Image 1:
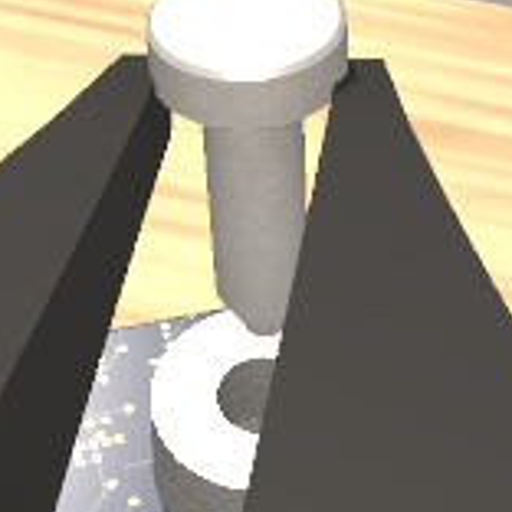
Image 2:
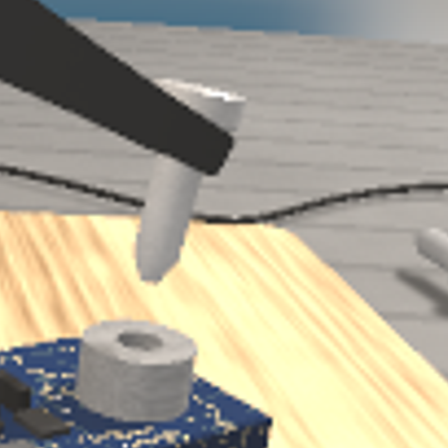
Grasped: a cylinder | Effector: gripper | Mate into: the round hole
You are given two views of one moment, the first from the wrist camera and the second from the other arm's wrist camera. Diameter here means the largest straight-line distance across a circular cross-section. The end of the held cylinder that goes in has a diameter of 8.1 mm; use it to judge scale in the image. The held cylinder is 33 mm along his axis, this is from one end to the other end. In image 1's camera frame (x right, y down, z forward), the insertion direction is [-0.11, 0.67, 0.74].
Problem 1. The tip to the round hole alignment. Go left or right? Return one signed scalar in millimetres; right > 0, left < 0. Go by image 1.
0.0
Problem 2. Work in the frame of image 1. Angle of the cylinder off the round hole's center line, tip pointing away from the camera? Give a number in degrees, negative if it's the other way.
-10
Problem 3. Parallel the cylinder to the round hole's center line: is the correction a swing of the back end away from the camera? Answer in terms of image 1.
no
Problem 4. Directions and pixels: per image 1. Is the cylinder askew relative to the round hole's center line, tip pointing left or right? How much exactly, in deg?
right, 5°
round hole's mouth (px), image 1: (262, 395)
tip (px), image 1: (265, 324)
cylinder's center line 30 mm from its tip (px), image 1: (248, 48)
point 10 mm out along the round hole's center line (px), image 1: (265, 331)
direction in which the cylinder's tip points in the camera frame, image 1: [-0.02, 0.78, 0.62]
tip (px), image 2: (148, 281)
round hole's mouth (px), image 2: (139, 340)
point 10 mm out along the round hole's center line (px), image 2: (147, 287)
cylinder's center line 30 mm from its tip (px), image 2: (195, 107)
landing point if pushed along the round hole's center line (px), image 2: (139, 340)
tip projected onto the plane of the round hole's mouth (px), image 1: (262, 395)
